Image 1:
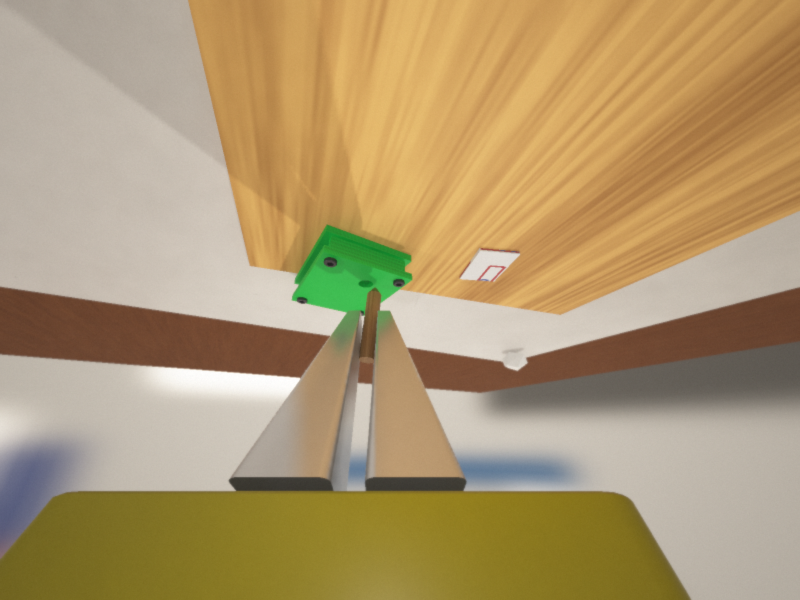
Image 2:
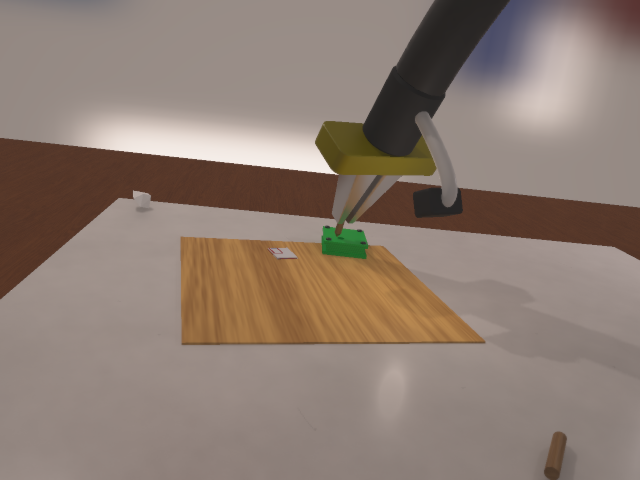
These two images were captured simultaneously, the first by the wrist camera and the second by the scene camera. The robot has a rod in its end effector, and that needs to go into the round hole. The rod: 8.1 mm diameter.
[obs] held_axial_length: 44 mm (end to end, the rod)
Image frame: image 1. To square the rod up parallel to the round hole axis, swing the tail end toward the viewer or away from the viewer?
Away
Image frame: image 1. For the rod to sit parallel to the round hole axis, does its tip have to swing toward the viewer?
Yes
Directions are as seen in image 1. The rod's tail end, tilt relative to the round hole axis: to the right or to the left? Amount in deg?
Left, 4 degrees
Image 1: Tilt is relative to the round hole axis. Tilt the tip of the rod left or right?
Left
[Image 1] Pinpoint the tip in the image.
(375, 288)
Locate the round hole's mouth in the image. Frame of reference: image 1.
(365, 284)
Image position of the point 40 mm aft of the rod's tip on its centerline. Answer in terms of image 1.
(367, 352)
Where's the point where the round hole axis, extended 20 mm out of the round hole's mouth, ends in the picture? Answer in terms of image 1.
(364, 316)
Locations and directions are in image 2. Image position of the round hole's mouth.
(340, 238)
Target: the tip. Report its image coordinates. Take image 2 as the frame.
(336, 236)
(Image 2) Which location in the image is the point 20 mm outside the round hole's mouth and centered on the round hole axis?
(343, 222)
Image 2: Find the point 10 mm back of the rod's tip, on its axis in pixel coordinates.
(339, 228)
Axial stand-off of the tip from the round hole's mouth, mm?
2.1 mm
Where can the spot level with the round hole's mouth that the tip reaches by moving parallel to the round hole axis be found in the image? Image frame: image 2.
(336, 238)
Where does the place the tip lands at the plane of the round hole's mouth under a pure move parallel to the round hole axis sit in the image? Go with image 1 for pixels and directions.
(375, 285)
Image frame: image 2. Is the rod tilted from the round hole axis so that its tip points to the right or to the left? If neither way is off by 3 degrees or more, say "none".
Left
